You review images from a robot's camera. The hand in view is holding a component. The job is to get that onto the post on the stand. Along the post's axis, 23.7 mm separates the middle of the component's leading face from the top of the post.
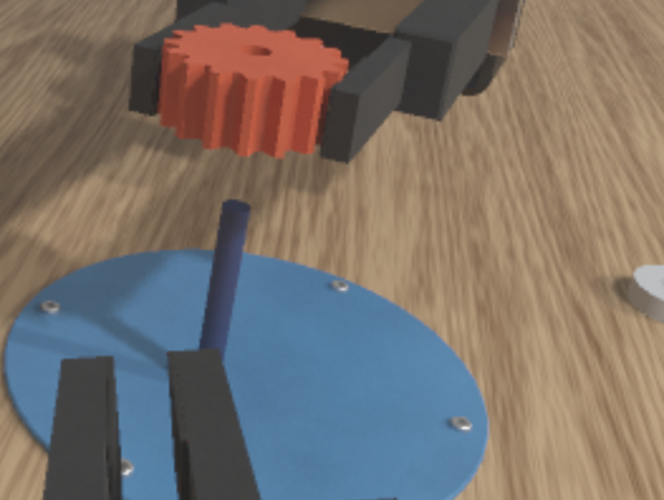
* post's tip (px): (236, 206)
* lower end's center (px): (246, 122)
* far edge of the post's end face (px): (237, 199)
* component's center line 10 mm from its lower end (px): (251, 82)
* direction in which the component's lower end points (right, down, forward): [-0.09, 0.89, 0.44]
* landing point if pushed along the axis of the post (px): (231, 211)
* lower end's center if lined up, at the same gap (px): (251, 117)
